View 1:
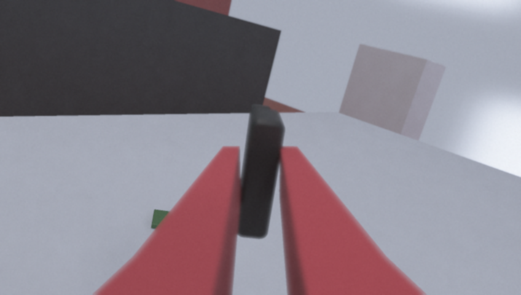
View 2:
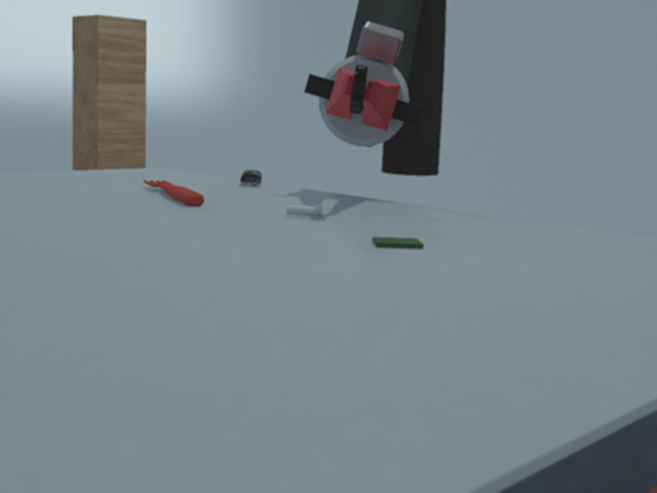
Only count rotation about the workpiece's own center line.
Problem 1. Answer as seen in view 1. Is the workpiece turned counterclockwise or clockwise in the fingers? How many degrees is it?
8° clockwise
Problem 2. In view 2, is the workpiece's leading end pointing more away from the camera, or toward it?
Toward
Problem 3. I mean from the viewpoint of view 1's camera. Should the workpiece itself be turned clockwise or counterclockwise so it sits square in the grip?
Counterclockwise
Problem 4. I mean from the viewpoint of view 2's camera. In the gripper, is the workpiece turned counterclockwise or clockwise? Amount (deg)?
8° counterclockwise
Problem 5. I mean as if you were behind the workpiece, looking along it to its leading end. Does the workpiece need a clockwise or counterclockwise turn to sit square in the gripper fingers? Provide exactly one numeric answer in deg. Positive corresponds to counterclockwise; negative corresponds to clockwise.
+8
